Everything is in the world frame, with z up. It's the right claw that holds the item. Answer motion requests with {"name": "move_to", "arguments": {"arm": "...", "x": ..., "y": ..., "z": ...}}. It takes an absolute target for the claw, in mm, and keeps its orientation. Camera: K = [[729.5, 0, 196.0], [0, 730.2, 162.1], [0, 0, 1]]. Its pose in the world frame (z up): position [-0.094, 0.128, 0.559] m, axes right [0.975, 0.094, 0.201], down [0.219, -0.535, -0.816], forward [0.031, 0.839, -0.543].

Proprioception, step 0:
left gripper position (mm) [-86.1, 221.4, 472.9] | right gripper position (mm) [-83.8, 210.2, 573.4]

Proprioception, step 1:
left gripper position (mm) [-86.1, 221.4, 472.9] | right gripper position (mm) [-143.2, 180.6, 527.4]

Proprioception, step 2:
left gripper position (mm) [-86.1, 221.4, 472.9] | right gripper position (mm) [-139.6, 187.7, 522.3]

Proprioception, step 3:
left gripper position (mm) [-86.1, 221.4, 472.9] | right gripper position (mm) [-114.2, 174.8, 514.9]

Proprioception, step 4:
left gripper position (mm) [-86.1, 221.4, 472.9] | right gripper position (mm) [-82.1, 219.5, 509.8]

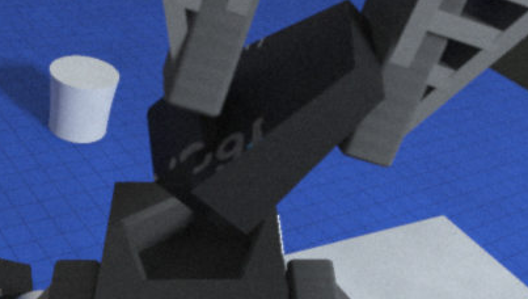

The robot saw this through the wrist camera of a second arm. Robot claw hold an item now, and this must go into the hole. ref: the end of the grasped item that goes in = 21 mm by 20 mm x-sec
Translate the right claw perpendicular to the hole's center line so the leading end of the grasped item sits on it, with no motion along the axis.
{"name": "move_to", "arguments": {"arm": "right", "x": -81.9, "y": 217.1, "z": 509.8}}
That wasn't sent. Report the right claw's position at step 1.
[-143.2, 180.6, 527.4]
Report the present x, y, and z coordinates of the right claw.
[-82.1, 219.5, 509.8]
